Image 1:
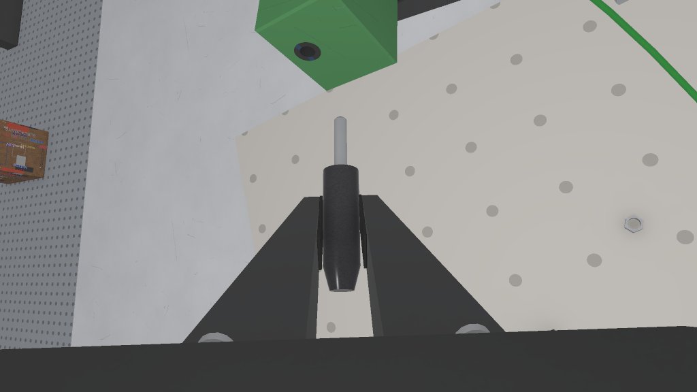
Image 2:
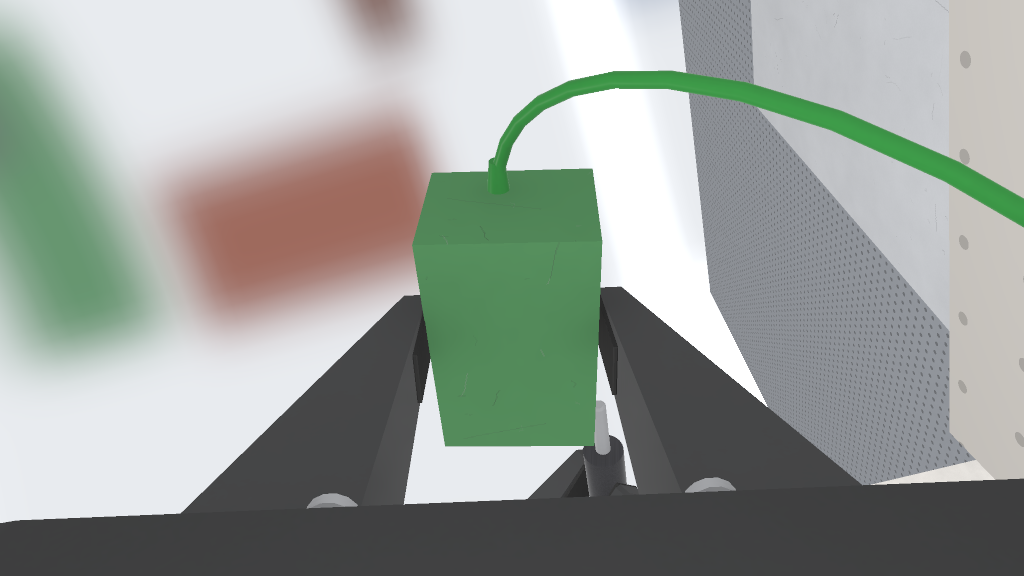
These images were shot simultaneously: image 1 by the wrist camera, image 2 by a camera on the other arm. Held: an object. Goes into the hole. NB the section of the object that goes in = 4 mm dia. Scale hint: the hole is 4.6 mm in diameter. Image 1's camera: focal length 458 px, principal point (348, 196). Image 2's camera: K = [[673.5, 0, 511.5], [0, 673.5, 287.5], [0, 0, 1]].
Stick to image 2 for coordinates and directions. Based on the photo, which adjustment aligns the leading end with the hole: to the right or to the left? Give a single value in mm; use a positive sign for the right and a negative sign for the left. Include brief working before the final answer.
Leading end at (597, 404), hole at (511, 385)
Gap along the axis ≈ 10.1 mm
Pushed straight in, it lands at (598, 375)
Its miss has a component of 87.3 px to the right
Scale that way ≈ 4.11 px/mm
Offset = 87.3 / 4.11 = 21.2 mm
So: -21.2

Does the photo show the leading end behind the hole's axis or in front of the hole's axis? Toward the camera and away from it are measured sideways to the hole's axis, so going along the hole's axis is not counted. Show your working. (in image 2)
Image 2: leading end at (597, 404), hole at (511, 385)
Image 1: leading end at (340, 118), hole at (307, 51)
Let g be the gap along the axis, d the offset away from image 2's camera, and s the offset to the right in image 2
s ≈ 21.2 mm
In image 2 it looks 6.2 mm out along the axis: 0.7 g - 0.71 d + 0.06 s = 6.2
In image 1 it looks 18.9 mm out along the axis: 0.77 g + 0.45 d + 0.46 s = 18.9
Solving: g = 10.1 mm, d = 3.0 mm
So: Behind

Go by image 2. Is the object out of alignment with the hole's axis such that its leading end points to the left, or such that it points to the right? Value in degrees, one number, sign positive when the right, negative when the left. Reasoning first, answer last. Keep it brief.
Leading end at (597, 404)
30 mm back along its center line: (606, 477)
If it were straight, that would be at (594, 478)
The difference has a component of 11.9 px to the right
At about 3.59 px/mm, that's 11.9 / 3.59 = 3.3 mm
Its back end leans asin(3.3 / 30) = 6° that way, so its leading end points to the left
So: -6
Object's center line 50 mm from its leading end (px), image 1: (341, 275)
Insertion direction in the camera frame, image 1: [0.05, -0.92, 0.39]
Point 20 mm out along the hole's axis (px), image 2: (515, 439)
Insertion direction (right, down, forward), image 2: [-0.05, -0.80, -0.60]
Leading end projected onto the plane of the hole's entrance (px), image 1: (342, 92)

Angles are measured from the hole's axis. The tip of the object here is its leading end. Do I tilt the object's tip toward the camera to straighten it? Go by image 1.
No.

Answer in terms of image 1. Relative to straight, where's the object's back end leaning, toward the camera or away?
It's leaning away from the camera.
